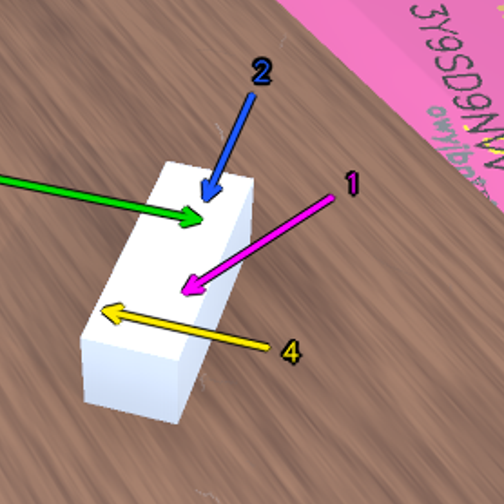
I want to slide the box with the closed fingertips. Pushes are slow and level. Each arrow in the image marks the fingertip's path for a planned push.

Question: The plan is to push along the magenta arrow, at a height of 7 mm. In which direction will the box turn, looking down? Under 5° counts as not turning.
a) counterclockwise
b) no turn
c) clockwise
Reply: a
